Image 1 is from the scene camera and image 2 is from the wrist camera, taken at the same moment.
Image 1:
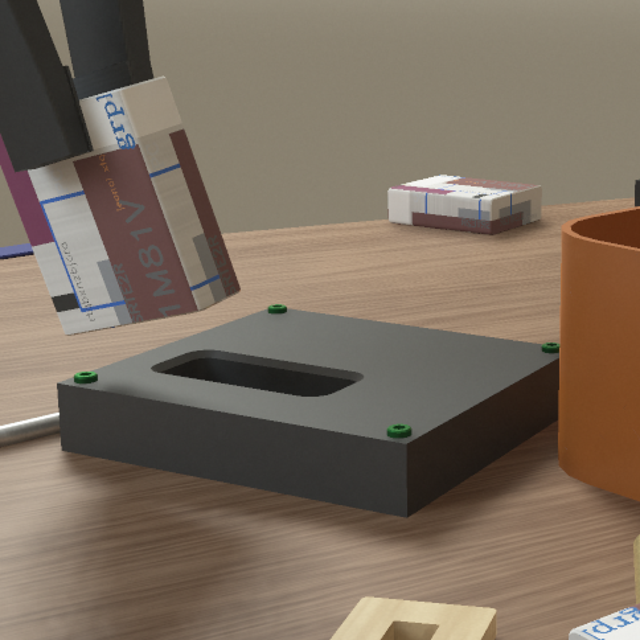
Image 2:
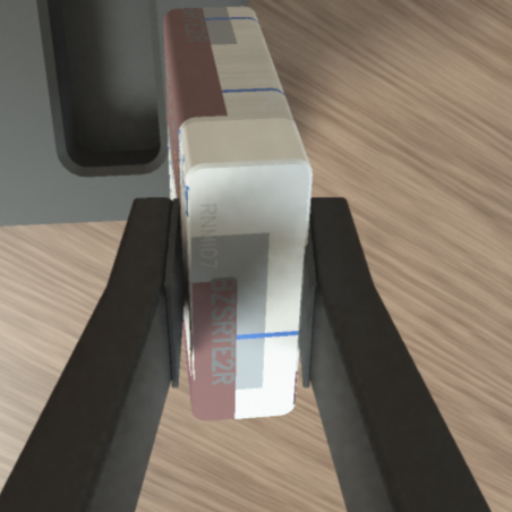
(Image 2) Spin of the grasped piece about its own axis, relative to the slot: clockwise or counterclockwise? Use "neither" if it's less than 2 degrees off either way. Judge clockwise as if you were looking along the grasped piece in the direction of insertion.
Clockwise

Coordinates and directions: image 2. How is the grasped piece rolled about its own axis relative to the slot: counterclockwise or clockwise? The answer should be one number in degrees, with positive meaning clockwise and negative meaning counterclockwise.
3

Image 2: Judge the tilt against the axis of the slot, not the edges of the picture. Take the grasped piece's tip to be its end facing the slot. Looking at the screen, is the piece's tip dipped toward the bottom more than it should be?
No

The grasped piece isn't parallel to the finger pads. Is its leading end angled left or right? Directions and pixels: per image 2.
Left

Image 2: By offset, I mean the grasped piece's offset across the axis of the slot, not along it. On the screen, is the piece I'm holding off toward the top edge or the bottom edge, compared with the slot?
bottom

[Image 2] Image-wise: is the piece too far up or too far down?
Too far down

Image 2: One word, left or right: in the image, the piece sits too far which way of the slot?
right

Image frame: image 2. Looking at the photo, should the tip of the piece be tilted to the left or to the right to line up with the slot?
To the right.
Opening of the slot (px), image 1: [257, 372]
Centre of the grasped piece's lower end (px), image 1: [152, 314]
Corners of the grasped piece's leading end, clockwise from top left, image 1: [64, 336], [109, 316], [242, 290], [200, 311]
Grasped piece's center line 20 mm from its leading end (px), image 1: [127, 246]
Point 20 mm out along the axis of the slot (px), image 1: [254, 306]
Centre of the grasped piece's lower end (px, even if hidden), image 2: [210, 127]
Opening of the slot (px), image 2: [101, 46]
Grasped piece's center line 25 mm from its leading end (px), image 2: [223, 188]
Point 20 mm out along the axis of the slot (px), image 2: [87, 59]
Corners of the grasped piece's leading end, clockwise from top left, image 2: [165, 10], [254, 7], [248, 224], [174, 229]
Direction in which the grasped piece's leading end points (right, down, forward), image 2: [-0.12, -0.61, 0.78]
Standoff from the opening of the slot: 21.4 mm
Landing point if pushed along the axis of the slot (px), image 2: [213, 107]
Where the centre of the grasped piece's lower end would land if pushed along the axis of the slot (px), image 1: [156, 387]

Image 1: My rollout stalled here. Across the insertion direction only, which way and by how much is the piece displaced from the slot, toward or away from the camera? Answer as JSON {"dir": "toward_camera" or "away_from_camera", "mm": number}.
{"dir": "toward_camera", "mm": 10.1}

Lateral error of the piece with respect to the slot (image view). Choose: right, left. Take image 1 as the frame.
Left

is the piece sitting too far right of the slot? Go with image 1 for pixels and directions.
no
